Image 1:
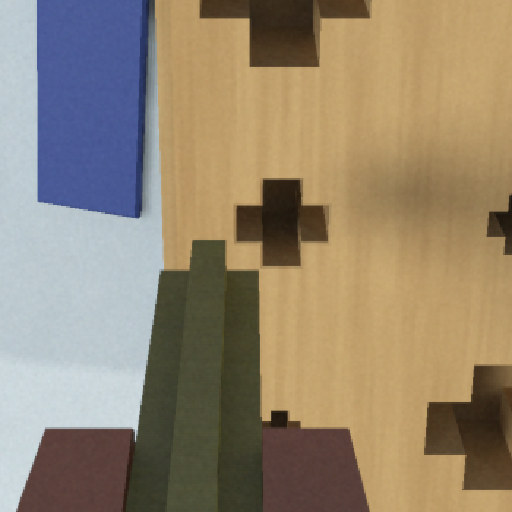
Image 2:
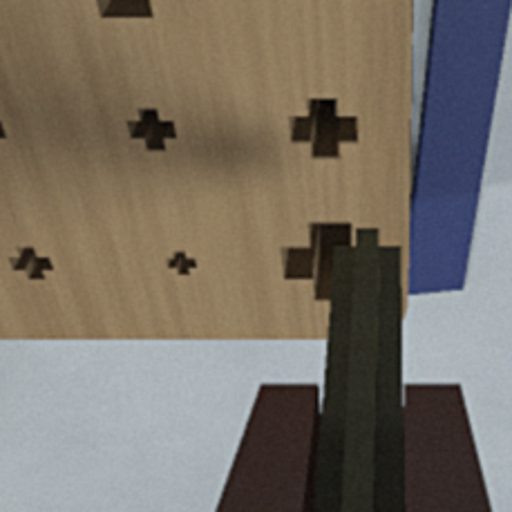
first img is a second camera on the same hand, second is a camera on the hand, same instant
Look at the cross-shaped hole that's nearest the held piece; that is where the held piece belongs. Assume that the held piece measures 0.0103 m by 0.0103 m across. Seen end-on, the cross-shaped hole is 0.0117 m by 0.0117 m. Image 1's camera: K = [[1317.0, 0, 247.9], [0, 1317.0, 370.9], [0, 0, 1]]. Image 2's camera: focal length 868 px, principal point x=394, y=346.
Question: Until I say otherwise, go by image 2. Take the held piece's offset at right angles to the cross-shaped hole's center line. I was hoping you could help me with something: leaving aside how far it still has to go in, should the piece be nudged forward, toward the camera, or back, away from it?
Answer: forward

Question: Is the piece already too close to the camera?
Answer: No

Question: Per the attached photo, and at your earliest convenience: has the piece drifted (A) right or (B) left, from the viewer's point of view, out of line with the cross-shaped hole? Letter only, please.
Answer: A
